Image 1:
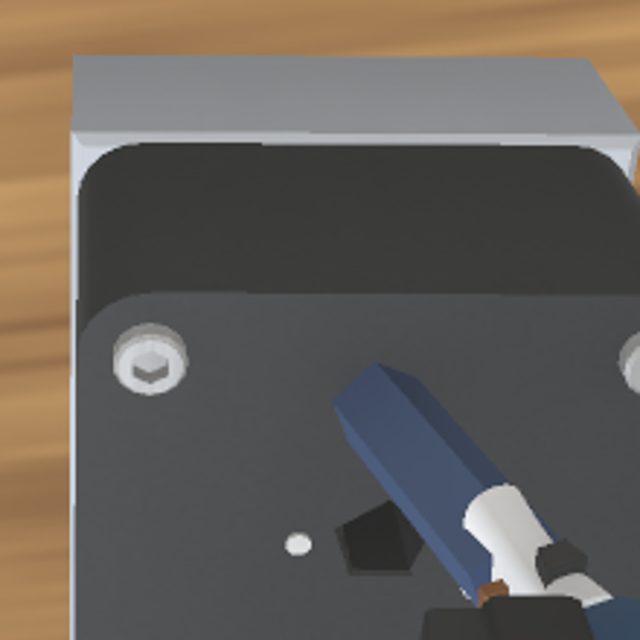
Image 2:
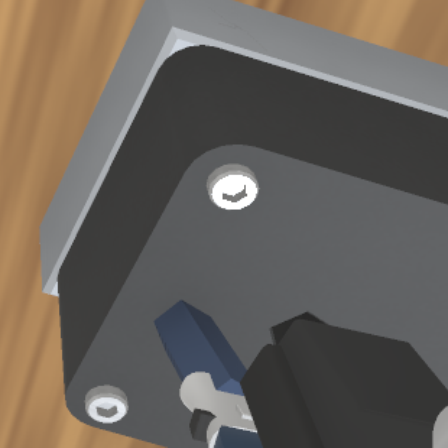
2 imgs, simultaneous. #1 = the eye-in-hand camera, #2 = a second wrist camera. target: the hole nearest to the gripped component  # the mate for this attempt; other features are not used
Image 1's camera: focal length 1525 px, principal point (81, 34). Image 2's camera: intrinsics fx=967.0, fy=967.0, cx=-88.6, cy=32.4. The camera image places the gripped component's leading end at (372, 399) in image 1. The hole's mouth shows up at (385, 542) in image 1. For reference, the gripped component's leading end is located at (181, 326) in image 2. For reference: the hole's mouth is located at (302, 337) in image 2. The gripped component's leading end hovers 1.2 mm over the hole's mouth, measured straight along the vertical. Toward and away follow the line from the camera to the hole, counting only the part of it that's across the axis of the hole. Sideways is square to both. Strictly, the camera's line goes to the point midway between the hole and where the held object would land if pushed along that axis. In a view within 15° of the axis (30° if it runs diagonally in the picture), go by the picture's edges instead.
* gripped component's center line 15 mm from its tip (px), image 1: (483, 533)
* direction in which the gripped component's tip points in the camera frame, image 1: [-0.33, -0.39, 0.86]
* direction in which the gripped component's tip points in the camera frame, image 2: [-0.01, -0.17, 0.99]
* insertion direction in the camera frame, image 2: [0.09, -0.47, 0.88]
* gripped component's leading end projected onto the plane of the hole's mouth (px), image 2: (180, 319)
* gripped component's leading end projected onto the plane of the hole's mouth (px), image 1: (369, 389)
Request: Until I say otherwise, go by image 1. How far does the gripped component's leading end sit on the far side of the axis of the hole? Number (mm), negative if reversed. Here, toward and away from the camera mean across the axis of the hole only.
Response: -15.2
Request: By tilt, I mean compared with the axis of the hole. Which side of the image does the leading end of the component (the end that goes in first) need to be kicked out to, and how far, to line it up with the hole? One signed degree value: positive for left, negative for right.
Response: -19°
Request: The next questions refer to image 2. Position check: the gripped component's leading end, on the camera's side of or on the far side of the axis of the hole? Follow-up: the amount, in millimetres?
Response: camera's side, 7.0 mm
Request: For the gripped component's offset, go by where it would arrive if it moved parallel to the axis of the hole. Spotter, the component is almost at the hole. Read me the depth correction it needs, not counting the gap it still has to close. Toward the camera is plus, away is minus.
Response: -7.0 mm
